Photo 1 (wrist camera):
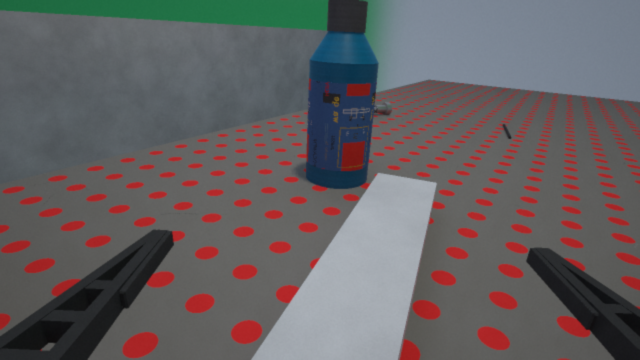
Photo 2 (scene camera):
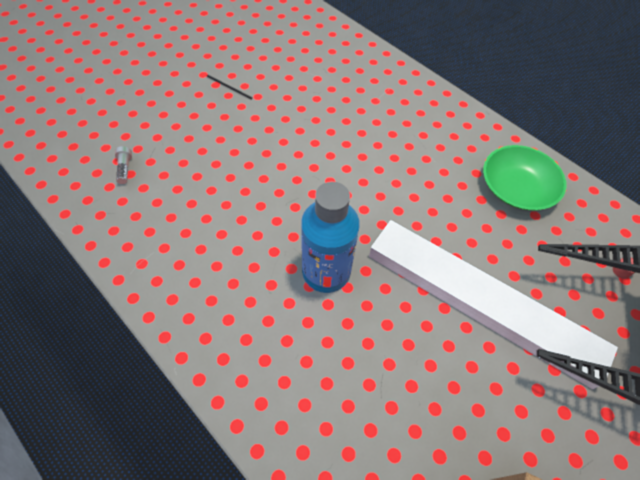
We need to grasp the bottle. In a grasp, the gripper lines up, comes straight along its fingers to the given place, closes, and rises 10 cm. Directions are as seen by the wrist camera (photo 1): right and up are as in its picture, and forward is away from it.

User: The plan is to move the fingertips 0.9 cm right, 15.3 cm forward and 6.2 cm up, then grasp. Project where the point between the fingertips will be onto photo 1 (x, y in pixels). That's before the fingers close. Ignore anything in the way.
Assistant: [345, 119]

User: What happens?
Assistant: The fingers miss it, and close on air.
